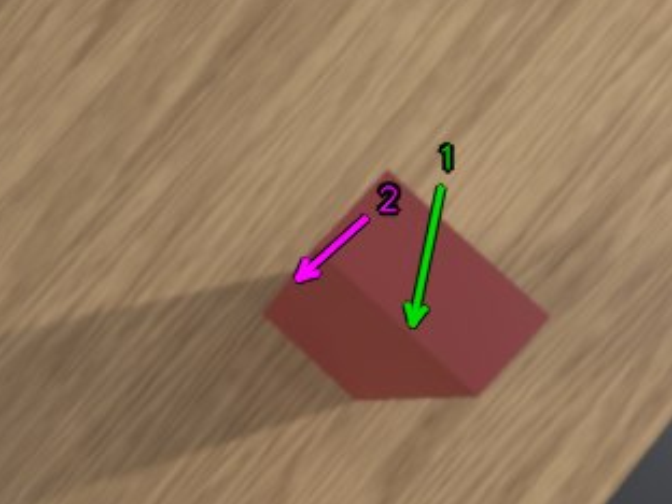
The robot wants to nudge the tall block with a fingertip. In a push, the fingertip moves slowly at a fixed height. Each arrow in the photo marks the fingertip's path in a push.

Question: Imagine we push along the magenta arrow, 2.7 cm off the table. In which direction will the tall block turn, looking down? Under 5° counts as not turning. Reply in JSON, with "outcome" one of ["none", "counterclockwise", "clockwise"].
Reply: {"outcome": "counterclockwise"}
